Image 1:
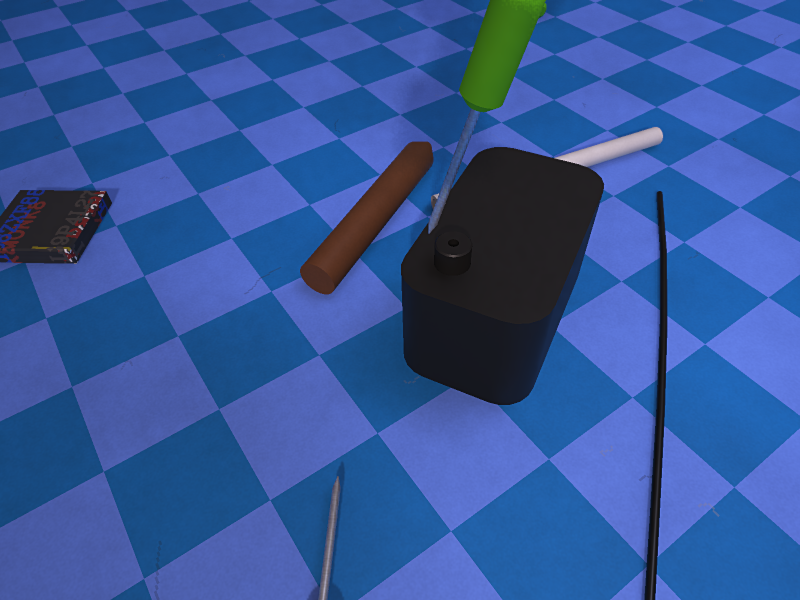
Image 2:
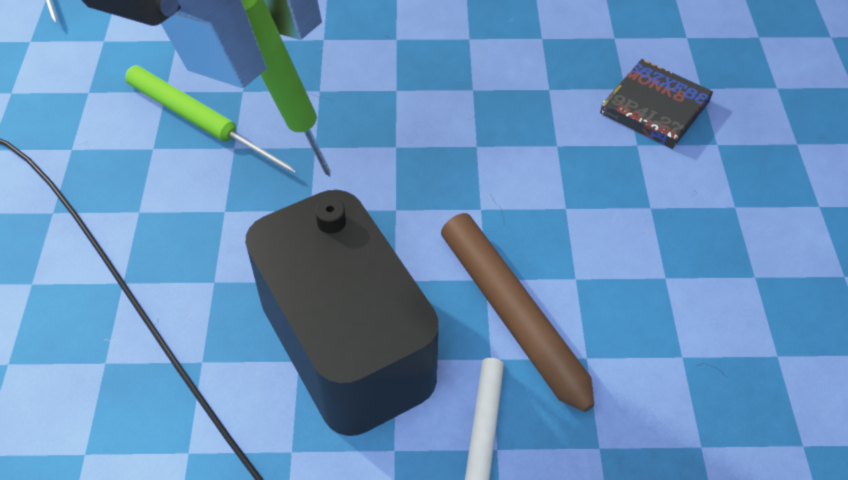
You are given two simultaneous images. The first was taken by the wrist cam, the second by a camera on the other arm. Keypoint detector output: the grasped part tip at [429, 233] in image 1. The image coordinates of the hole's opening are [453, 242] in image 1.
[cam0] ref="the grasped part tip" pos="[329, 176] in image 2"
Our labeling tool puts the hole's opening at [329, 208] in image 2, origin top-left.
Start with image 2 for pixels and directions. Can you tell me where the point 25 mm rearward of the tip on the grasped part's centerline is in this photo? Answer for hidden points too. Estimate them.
[310, 137]
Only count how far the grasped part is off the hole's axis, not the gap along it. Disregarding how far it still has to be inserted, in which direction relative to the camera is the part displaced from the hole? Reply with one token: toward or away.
away
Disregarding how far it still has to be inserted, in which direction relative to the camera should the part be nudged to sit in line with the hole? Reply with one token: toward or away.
toward
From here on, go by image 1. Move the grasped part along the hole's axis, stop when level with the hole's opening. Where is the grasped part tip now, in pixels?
[428, 255]
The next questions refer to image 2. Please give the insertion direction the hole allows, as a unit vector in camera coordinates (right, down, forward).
[-0.01, 0.60, 0.80]
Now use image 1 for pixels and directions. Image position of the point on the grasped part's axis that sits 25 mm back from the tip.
[463, 143]
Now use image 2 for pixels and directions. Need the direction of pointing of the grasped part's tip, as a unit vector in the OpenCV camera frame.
[0.13, 0.39, 0.91]
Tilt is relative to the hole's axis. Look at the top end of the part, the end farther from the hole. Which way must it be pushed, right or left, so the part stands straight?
Right
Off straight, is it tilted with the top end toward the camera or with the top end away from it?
Top toward
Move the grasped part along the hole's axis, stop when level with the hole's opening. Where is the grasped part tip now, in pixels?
[331, 190]
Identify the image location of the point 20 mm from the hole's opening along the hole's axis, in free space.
[324, 167]
